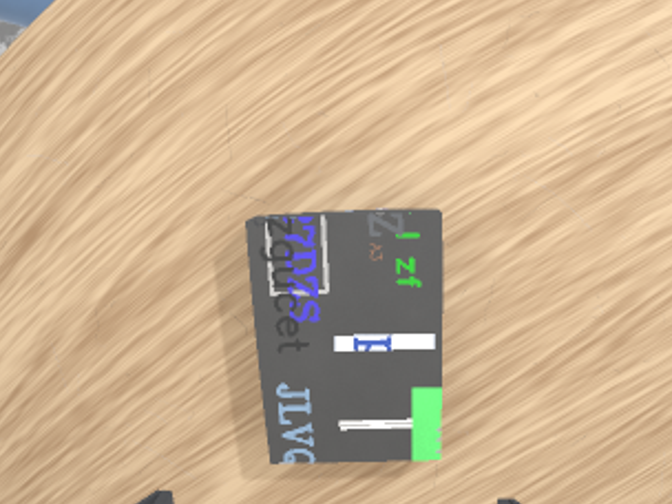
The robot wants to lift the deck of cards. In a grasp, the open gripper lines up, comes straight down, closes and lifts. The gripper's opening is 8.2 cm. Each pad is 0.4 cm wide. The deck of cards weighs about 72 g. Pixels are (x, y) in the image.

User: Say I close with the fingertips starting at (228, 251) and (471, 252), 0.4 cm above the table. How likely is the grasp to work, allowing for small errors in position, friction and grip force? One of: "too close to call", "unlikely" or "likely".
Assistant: likely
